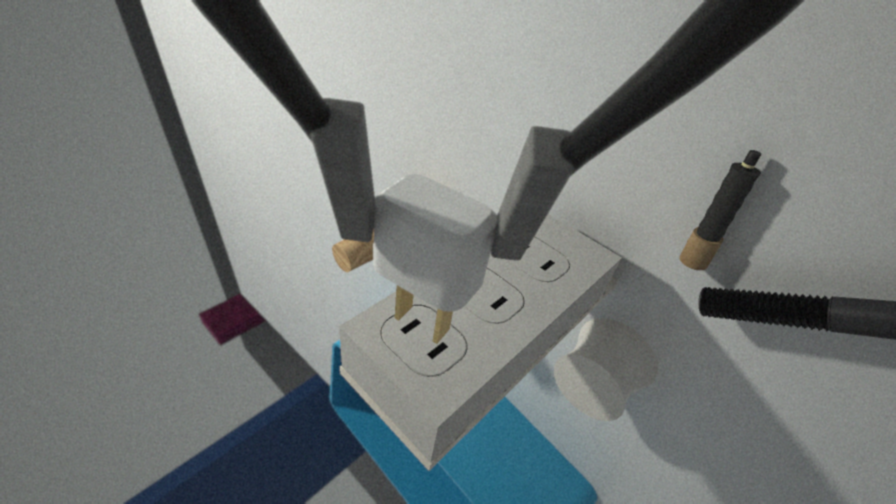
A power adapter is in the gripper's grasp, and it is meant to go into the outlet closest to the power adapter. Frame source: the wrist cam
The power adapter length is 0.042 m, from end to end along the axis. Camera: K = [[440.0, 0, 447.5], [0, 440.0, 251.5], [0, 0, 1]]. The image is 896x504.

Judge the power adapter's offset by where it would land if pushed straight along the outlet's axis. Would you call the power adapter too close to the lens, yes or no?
Yes
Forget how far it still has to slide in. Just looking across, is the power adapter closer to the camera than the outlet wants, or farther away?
closer
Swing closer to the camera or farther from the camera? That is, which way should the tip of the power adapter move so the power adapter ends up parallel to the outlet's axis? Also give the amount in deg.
0 degrees
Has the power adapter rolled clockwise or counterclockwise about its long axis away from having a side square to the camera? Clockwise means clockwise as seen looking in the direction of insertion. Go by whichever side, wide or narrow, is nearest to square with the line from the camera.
clockwise
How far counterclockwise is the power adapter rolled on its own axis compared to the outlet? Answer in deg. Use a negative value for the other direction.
+12
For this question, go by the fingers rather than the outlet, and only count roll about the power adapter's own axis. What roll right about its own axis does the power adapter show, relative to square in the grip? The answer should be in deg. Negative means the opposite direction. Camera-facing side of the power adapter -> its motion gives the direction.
-30
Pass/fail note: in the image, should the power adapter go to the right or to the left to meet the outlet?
To the right
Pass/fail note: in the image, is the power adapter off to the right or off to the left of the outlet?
Off to the left
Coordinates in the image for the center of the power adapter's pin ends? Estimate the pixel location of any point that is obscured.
(421, 324)
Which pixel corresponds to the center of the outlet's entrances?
(424, 338)
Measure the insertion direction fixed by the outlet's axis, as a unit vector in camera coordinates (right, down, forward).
[-0.12, 0.74, 0.66]
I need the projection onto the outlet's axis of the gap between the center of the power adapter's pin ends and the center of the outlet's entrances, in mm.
20 mm
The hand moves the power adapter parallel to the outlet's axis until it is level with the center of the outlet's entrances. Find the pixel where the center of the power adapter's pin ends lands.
(416, 365)
